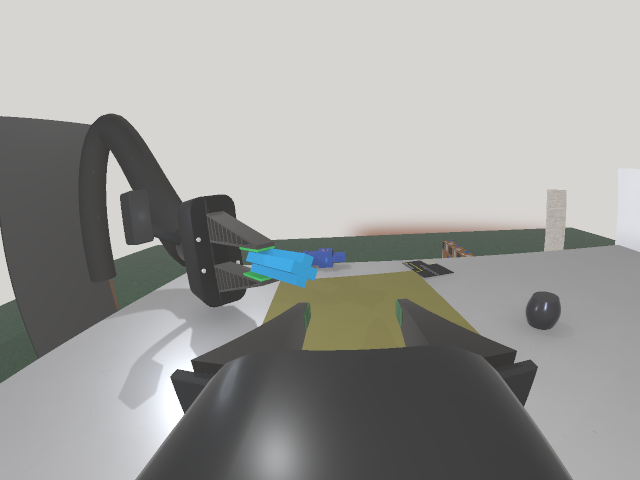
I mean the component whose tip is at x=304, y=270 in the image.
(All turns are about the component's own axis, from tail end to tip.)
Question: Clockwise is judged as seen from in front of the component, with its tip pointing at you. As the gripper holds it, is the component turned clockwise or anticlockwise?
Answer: clockwise
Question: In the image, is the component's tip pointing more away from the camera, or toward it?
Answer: toward
